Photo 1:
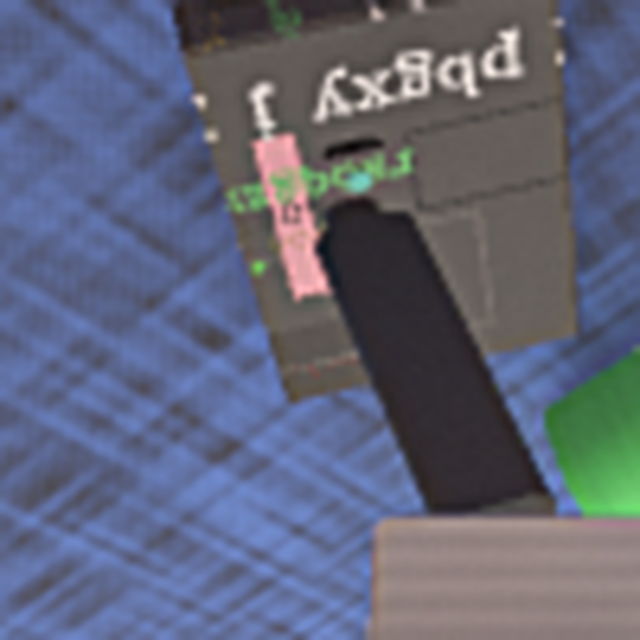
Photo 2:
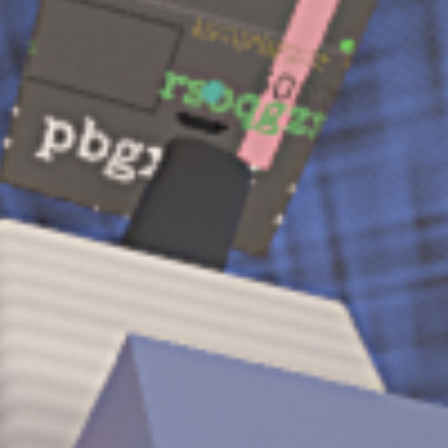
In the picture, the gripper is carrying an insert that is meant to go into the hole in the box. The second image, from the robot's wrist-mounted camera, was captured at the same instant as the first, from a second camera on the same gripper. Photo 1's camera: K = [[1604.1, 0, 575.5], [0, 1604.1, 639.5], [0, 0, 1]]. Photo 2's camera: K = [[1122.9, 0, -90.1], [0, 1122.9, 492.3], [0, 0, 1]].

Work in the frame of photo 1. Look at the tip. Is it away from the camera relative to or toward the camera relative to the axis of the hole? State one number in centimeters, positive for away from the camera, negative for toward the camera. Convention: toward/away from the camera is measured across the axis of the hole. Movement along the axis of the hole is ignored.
0.02

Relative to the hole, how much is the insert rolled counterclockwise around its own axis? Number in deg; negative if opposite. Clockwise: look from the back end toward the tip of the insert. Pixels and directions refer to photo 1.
-5

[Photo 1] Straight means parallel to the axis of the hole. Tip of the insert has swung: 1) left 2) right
1

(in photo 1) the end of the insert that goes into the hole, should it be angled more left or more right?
right
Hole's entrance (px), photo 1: x=352, y=147
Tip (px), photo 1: x=348, y=202
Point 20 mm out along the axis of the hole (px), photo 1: x=400, y=309
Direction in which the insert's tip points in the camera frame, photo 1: [-0.36, -0.76, 0.53]
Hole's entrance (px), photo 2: x=200, y=124
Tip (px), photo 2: x=214, y=148
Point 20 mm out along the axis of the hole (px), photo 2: x=189, y=205
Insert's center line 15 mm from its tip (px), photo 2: x=189, y=212
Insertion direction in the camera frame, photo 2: [0.24, -0.61, 0.75]
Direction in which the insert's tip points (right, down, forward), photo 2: [0.34, -0.60, 0.72]
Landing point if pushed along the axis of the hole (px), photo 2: x=216, y=125
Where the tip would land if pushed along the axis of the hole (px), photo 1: x=334, y=154
